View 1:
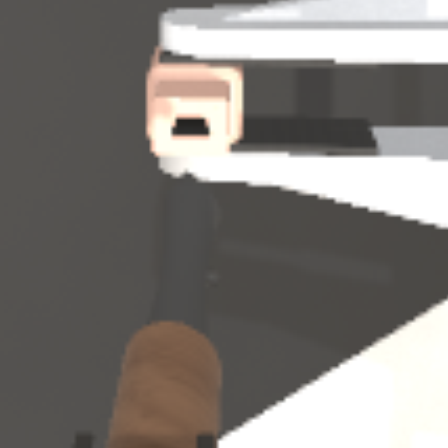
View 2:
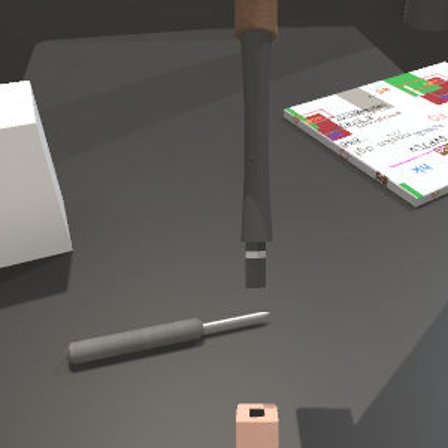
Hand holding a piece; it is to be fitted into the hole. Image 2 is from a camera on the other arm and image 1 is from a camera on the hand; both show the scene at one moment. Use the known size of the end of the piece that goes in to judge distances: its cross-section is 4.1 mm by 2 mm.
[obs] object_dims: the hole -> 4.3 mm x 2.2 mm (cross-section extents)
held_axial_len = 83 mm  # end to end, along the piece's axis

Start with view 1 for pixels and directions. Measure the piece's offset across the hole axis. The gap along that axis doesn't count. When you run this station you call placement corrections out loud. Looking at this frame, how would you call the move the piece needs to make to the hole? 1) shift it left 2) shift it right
1
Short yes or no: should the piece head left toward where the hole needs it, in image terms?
Yes
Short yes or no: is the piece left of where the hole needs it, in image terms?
No
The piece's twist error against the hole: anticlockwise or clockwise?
The twist error is clockwise.
